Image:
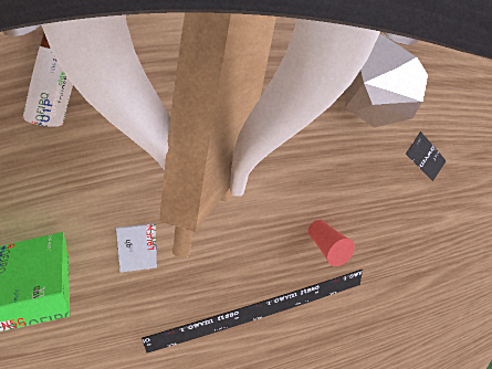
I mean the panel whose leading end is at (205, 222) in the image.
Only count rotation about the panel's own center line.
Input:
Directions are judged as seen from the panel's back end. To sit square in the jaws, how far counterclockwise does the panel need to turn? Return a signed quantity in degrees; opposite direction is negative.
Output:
18

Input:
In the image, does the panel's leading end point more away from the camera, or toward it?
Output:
Away
